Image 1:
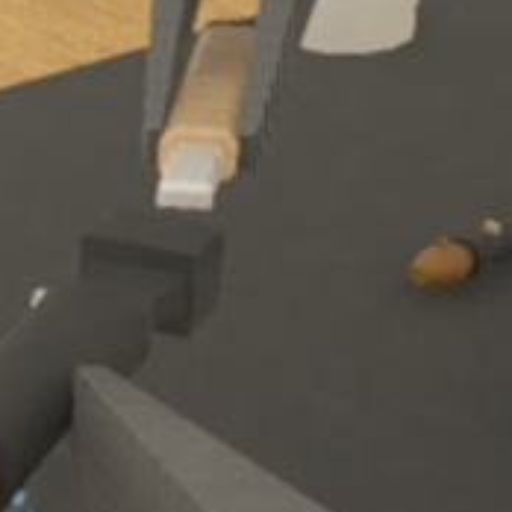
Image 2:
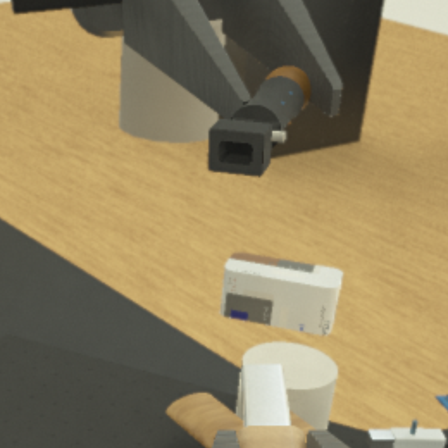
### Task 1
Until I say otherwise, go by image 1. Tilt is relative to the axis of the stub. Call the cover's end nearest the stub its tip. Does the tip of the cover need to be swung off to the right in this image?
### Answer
No.
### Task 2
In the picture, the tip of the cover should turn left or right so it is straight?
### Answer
left
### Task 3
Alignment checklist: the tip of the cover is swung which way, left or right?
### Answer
right
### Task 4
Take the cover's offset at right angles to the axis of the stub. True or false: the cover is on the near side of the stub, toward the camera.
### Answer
True
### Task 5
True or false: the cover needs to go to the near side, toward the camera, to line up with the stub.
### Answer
False
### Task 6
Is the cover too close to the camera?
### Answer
Yes.
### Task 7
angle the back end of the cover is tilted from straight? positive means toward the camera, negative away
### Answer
-9.0°
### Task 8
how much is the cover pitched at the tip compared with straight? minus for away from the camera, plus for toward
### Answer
+9.0°
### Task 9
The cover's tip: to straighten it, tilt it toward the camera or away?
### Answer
Away, by 9.0°.
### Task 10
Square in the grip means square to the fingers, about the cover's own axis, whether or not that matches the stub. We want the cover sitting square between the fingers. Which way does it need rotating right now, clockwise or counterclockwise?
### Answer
It needs rotating clockwise, by 3.9°.
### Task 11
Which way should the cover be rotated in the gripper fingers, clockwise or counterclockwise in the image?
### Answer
Clockwise
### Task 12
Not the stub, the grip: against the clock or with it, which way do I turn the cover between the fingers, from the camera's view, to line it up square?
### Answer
with
